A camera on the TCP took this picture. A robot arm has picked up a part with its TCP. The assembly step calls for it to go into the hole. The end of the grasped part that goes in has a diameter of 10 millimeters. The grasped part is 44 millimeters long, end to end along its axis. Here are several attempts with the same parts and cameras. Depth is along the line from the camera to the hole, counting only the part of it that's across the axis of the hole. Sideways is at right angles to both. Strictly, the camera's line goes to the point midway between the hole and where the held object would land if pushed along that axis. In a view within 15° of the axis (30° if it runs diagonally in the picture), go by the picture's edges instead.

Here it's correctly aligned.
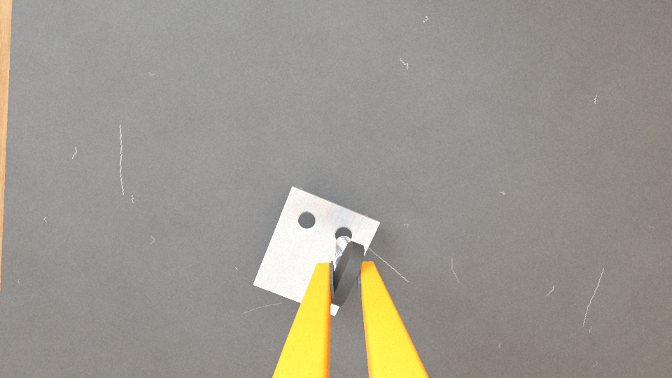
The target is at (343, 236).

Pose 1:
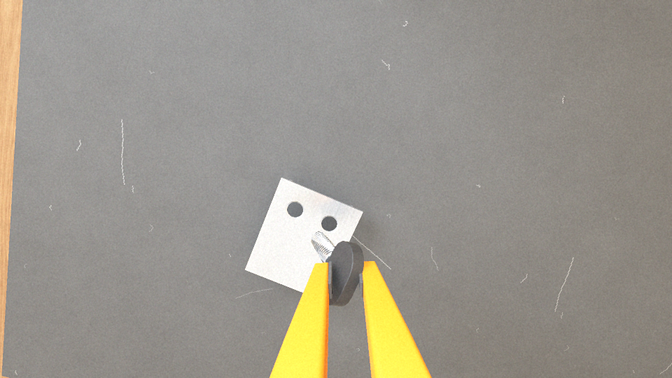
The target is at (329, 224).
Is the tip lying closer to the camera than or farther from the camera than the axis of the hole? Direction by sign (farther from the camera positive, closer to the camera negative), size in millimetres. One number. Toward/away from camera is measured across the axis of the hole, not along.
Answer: -1.1
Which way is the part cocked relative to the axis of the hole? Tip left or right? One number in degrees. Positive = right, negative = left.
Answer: -22
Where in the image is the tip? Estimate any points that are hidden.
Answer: (318, 238)

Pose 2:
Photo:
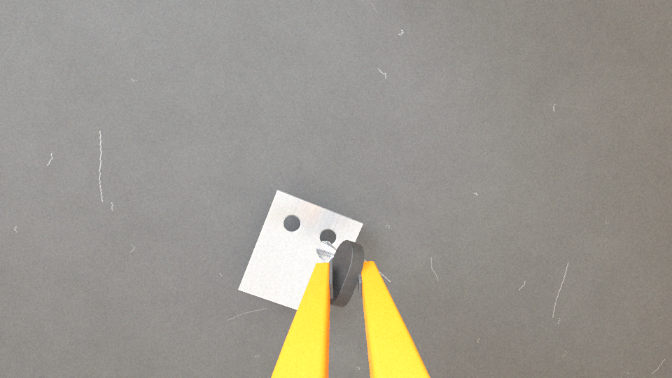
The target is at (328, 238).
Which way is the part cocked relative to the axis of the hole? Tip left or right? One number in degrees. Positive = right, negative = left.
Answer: -13
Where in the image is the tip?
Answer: (324, 248)

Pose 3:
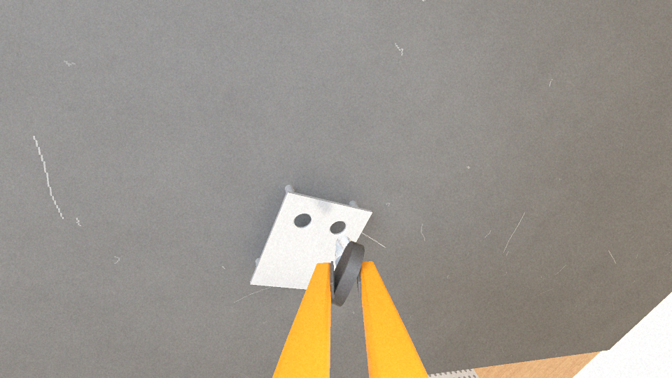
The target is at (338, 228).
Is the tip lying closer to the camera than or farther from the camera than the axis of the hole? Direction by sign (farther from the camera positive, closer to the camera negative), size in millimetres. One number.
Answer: -3.5
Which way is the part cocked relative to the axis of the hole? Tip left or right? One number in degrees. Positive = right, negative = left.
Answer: 9
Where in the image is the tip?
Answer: (343, 243)

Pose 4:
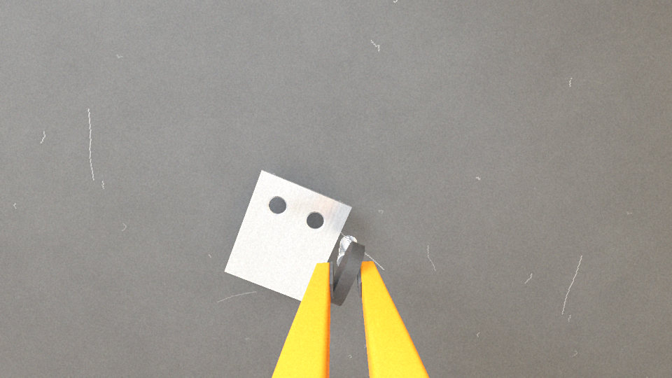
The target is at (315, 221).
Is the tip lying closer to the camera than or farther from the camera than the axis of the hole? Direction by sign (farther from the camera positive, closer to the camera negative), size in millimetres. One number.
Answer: 8.1
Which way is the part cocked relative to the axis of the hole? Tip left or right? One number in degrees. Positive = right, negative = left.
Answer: 4
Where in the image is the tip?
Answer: (348, 243)
